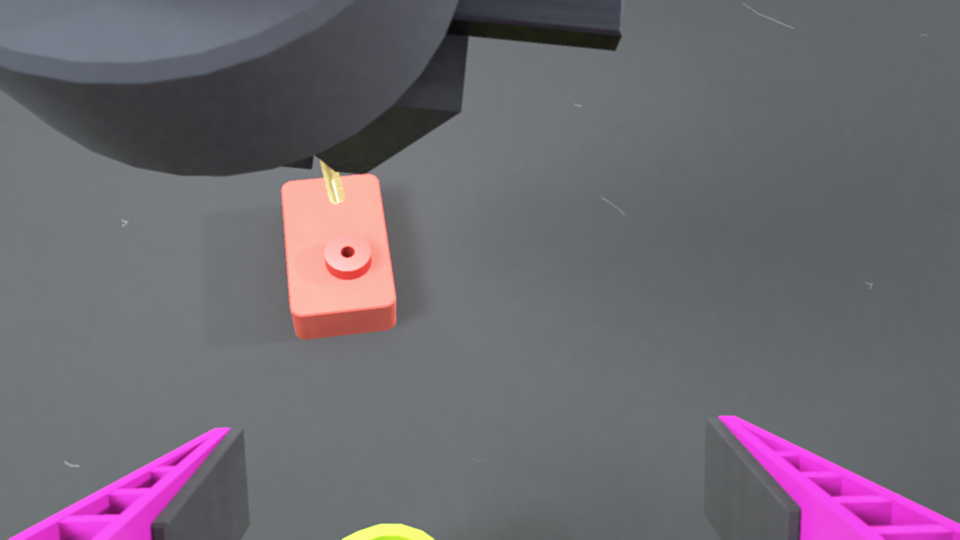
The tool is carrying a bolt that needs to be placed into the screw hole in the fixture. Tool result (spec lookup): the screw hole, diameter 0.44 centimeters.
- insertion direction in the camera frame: [-0.07, 0.55, 0.83]
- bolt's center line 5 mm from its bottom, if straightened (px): [336, 187]

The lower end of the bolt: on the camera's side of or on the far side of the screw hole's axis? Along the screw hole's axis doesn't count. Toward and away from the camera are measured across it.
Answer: camera's side

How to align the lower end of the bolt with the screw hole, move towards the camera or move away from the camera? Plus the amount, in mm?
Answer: away, 11.1 mm
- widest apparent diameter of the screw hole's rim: 15 px
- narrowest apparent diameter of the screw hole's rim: 12 px

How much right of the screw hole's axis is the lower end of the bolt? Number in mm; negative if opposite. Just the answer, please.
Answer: -1.3
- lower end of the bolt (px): [337, 199]

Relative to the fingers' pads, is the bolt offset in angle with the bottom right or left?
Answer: right
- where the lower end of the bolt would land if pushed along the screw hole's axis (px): [346, 282]

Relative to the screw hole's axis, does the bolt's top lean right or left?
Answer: left

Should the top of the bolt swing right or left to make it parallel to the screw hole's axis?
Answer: right
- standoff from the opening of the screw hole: 39.0 mm
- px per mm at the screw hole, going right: 3.4
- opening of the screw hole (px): [347, 251]

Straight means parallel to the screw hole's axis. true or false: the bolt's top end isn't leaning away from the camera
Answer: false

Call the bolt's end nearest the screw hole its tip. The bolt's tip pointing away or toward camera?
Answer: toward
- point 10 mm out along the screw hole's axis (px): [345, 232]
